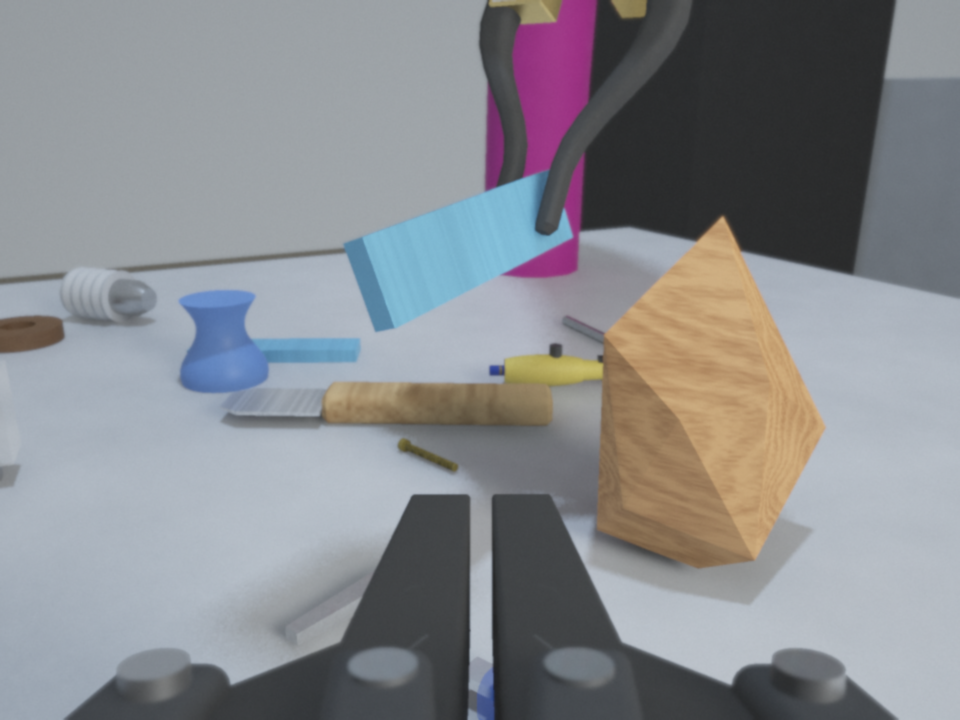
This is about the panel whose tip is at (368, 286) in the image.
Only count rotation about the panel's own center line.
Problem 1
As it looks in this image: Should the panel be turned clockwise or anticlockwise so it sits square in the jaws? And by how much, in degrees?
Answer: 18° clockwise

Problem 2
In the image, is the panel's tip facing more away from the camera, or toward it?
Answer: Toward

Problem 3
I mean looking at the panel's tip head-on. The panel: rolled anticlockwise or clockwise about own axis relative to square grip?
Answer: Anticlockwise

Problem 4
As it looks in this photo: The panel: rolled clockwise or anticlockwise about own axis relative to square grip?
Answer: Anticlockwise

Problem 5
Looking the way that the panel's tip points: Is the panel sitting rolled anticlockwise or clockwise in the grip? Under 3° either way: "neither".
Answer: Clockwise
